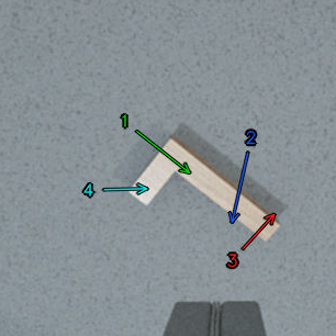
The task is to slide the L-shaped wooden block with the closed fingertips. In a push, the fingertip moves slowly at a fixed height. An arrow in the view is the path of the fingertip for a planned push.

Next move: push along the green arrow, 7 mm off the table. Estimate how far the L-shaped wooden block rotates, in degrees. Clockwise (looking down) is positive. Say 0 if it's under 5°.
0
